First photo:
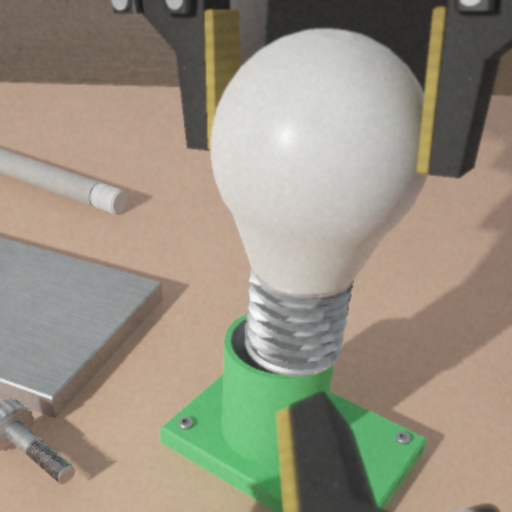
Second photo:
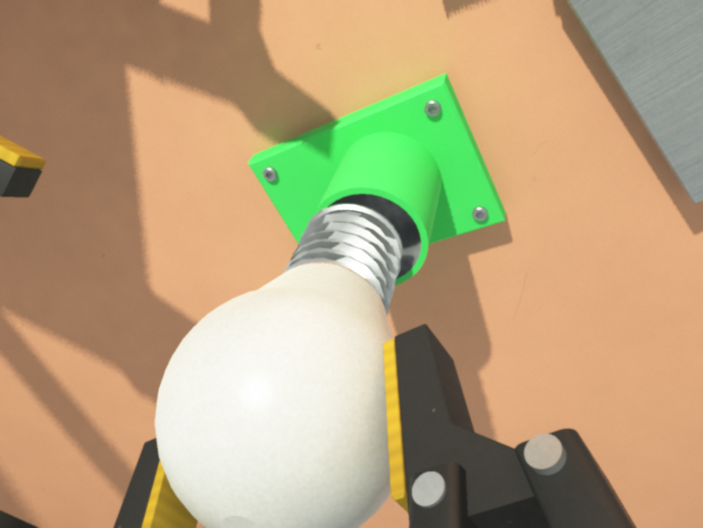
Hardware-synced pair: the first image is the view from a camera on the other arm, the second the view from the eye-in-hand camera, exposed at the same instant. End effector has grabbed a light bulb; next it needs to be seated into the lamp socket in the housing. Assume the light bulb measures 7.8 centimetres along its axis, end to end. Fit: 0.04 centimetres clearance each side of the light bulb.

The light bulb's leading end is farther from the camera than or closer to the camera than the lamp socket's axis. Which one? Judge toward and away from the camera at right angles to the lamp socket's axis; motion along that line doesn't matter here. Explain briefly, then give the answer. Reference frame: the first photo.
The first photo: leading end at (292, 346), lamp socket at (280, 341)
The second photo: leading end at (354, 244), lamp socket at (368, 240)
Let g be the gap along the axis, d the offset away from the first photo's camera, and s the offset to the right in the first photo
s ≈ 3.2 mm
In the first photo it looks -1.0 mm out along the axis: 0.78 g + 0.62 d - 0.01 s = -1.0
In the second photo it looks -2.9 mm across the axis (right is positive): 0.95 d - 0.31 s = -2.9
Solving: g = 0.4 mm, d = -2.0 mm
Answer: Closer
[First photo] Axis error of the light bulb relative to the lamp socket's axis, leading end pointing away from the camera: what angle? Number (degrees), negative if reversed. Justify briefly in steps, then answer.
If it were straight, the light bulb would be seen about 51° from end-on
It's seen about 51° from end-on
Its tail end leans 51 - 51 = 0°
Answer: 0
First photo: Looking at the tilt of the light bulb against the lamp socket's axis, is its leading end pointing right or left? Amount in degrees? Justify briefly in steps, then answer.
Leading end at (292, 346)
50 mm back along its center line: (316, 170)
If it were straight, that would be at (312, 170)
The difference has a component of 4.5 px right
At about 4.58 px/mm, that's 4.5 / 4.58 = 1.0 mm
Its tail end leans asin(1.0 / 50) = 1° that way, so its leading end points left
Answer: Left, 1 deg
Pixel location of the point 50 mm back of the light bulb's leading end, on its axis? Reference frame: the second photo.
(296, 392)
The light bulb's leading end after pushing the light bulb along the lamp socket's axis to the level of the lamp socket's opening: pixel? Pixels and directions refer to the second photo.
(354, 243)
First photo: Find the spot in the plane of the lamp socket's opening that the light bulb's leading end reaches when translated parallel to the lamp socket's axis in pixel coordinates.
(291, 347)
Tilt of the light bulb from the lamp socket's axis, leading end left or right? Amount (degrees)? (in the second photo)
0 deg
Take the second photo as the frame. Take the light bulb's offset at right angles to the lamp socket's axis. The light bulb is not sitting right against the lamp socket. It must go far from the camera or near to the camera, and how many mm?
Near to the camera, by 2.4 mm.
